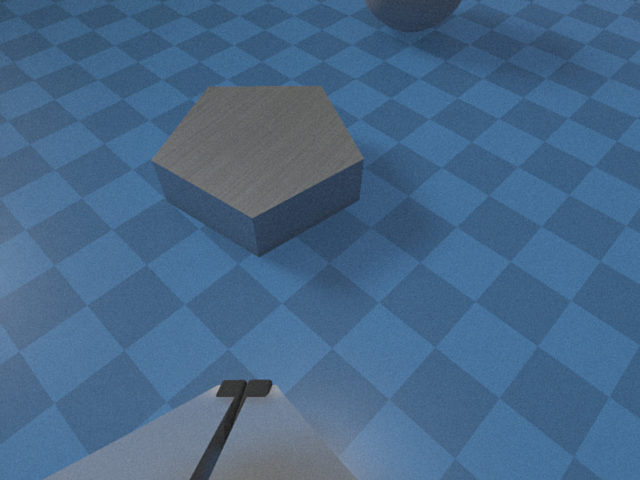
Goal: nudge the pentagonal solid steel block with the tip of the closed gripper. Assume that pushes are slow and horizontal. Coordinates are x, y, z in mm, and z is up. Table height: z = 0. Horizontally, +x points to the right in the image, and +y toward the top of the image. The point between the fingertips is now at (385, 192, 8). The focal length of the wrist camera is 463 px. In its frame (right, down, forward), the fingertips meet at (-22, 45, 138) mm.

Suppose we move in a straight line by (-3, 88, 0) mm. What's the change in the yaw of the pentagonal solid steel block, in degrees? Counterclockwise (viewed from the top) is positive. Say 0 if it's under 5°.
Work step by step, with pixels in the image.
The push goes from (247, 390) to (259, 181).
In the image, it goes mostly up.
The center of mass is at (262, 158). Projected to the push's height, it's at (263, 165).
The push's line passes through the center of mass.
Pushing up, through the center of mass, slides it with almost no turn.
Answer: 0

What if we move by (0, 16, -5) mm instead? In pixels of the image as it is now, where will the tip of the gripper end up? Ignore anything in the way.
(254, 347)
